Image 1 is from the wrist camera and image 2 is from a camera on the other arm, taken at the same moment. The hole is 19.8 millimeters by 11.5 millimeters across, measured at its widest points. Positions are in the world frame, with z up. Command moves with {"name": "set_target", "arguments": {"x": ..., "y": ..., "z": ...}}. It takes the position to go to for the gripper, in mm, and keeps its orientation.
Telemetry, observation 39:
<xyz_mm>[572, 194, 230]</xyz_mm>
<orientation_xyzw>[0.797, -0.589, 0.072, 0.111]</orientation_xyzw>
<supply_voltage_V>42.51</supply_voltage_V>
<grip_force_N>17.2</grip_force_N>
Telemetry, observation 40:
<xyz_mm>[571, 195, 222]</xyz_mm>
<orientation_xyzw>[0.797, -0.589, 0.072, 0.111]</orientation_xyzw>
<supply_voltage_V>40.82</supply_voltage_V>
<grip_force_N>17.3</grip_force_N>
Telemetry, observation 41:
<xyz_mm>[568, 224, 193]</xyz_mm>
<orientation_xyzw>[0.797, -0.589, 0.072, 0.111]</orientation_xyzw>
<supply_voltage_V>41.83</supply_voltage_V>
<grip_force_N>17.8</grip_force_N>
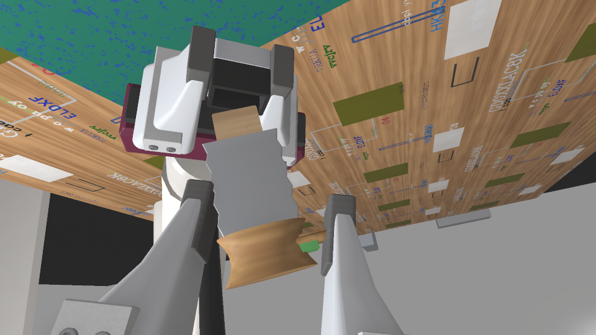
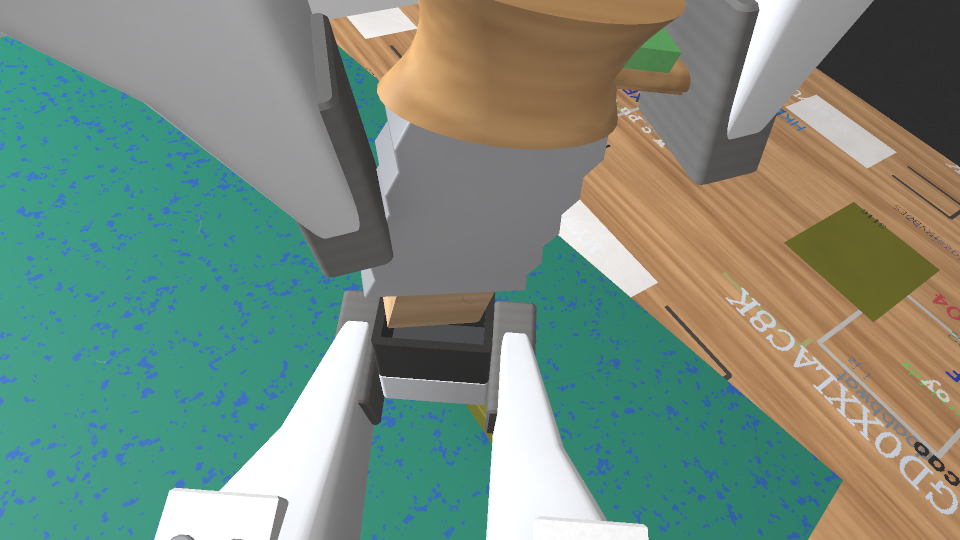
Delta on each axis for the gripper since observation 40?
[-3, 29, -29]
